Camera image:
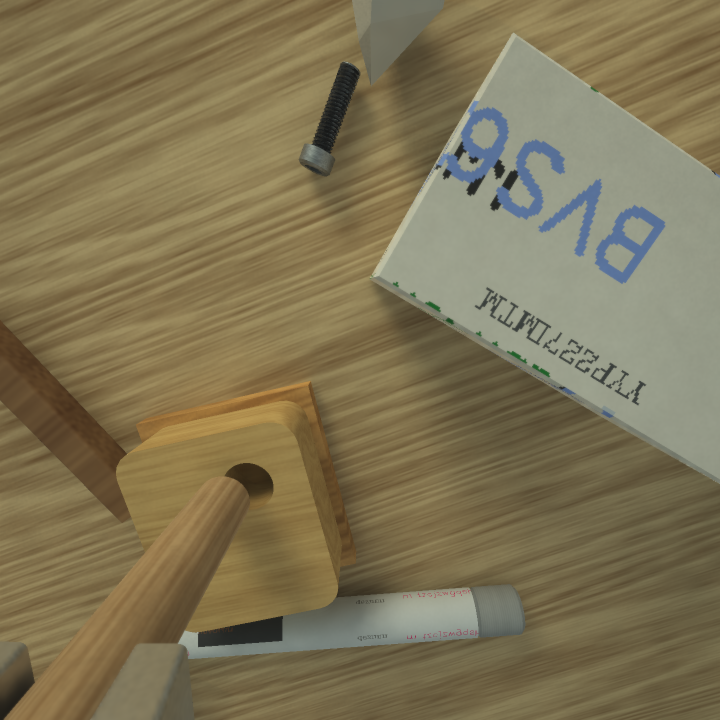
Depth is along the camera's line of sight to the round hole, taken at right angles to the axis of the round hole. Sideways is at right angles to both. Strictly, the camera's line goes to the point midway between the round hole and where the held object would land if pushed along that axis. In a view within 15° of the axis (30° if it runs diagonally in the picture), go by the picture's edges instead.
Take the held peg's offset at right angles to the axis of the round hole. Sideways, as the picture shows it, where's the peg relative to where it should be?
Too far left

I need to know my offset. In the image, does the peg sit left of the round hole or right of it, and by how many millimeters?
Left of it, 2.9 mm

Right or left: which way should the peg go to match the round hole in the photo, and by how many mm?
Right, 2.9 mm

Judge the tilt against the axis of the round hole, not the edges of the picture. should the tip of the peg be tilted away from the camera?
no

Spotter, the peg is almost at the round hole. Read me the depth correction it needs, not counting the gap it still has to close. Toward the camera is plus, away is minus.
+2.3 mm

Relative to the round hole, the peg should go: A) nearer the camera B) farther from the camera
A
